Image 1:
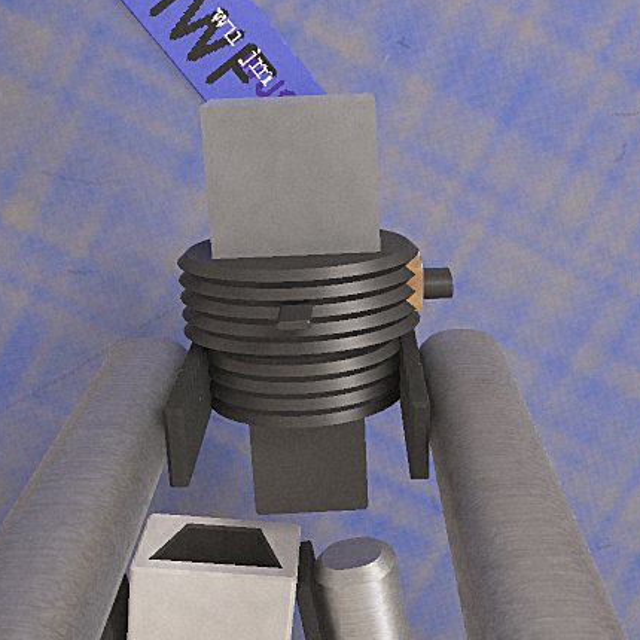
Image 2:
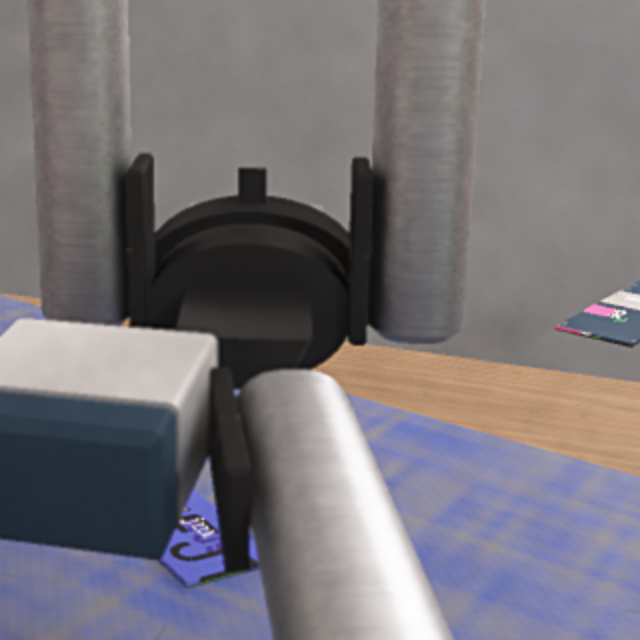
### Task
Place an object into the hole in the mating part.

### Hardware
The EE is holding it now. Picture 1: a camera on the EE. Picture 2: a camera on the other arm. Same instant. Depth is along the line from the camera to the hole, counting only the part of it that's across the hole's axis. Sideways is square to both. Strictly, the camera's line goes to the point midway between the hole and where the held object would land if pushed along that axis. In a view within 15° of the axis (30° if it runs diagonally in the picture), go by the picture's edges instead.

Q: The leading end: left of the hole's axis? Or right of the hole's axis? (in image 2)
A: Right
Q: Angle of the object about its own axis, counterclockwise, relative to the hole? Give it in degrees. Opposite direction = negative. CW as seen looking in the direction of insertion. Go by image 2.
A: -0.1
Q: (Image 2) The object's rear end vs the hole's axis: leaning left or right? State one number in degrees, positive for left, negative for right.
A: 7.0
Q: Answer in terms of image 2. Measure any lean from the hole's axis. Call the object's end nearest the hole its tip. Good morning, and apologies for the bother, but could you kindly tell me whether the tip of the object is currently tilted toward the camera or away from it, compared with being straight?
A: Toward
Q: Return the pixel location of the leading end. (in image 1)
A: (313, 499)
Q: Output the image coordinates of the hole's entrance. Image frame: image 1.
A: (220, 544)
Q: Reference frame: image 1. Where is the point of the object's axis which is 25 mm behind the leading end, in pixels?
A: (303, 333)
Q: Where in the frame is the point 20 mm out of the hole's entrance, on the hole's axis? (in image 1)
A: (229, 416)
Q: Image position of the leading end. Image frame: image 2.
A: (242, 364)
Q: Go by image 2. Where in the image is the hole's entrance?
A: (115, 379)
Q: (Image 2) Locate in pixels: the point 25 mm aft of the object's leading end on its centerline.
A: (249, 291)
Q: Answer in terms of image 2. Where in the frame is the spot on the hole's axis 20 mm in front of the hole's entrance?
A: (162, 314)
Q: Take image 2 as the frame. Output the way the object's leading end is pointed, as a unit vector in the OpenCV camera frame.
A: [-0.11, 0.26, -0.96]
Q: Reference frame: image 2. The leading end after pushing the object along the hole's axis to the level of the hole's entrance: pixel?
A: (229, 394)
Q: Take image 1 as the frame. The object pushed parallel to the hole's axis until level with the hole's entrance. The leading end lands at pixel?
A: (307, 548)
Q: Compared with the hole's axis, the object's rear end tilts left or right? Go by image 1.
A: Left
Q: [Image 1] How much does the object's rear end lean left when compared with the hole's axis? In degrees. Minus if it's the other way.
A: 8.3
